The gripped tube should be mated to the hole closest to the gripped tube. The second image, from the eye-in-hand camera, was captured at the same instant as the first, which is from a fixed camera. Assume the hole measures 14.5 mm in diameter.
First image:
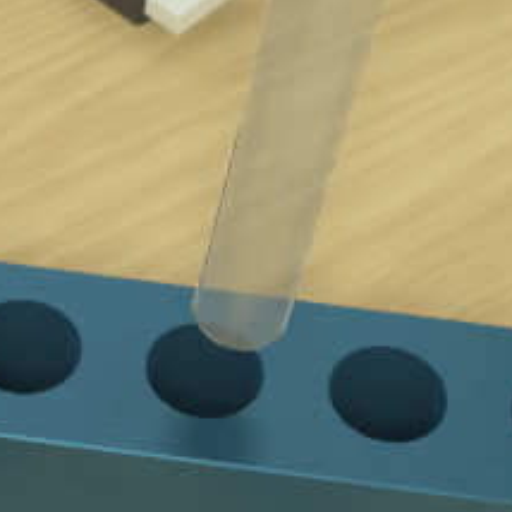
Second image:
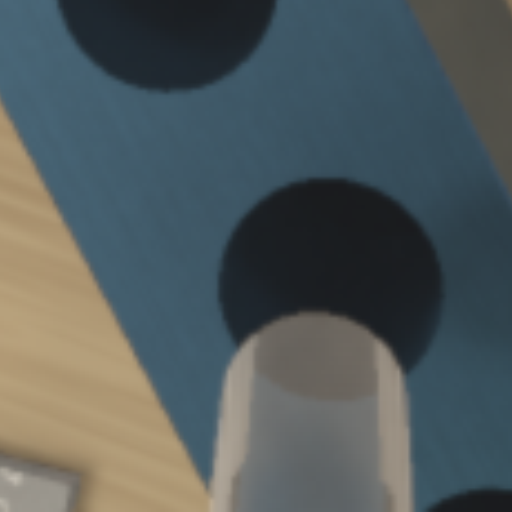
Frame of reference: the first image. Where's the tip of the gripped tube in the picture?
[238, 318]
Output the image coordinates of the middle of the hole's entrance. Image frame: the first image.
[204, 369]
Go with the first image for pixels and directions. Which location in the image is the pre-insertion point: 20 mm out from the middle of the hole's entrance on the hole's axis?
[226, 261]
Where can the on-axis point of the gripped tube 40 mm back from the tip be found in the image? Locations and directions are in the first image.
[317, 34]
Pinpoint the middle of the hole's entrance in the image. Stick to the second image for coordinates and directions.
[330, 289]
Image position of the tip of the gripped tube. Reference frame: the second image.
[314, 399]
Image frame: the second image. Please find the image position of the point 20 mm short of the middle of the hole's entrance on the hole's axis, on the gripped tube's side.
[291, 407]
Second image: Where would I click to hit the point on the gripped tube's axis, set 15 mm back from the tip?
[311, 502]
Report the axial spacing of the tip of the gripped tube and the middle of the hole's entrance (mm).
11.6 mm
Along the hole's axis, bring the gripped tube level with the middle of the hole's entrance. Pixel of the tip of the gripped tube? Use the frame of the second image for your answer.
[335, 331]
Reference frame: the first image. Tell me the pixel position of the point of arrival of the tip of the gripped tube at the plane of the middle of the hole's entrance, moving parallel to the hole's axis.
[224, 379]
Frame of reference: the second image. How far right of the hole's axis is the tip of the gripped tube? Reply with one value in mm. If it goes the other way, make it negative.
1.1
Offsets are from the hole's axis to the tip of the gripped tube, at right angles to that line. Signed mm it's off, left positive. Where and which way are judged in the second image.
-1.1 mm
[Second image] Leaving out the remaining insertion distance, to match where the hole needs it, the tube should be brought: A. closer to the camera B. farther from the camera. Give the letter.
A
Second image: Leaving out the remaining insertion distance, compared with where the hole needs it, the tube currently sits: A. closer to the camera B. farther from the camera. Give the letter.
B
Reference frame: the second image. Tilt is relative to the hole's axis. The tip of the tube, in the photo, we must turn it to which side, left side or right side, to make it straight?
right
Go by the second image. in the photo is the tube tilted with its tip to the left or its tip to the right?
left
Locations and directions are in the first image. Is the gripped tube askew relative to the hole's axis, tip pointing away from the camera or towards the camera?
towards
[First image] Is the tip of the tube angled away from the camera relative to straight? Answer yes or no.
no
